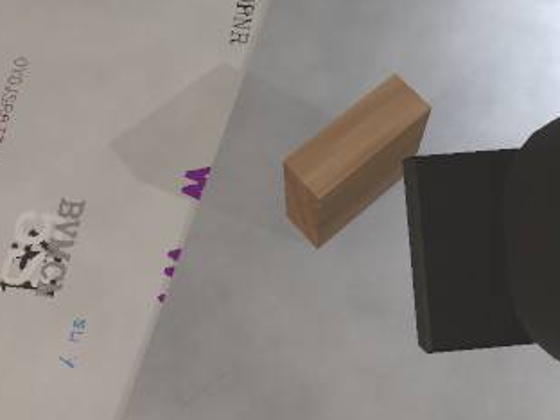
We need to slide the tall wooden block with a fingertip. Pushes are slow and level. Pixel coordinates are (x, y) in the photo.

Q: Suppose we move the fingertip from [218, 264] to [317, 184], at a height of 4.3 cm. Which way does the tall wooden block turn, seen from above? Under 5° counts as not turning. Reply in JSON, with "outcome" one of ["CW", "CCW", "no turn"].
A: {"outcome": "no turn"}
